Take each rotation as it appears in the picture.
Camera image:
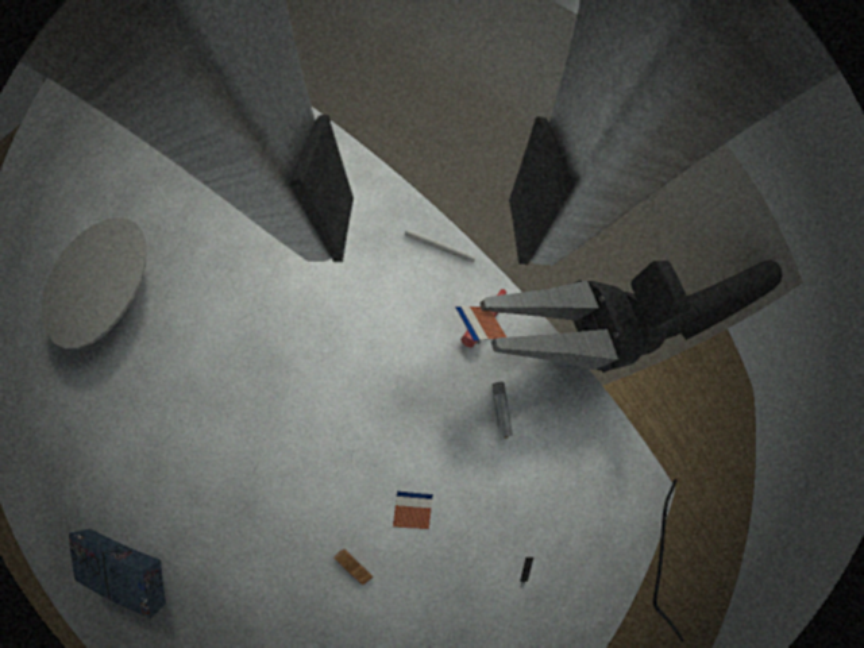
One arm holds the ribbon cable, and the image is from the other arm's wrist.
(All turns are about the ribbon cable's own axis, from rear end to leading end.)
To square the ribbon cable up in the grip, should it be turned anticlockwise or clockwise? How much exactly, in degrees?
clockwise, 15°

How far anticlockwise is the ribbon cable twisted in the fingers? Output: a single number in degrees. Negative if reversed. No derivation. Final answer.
15
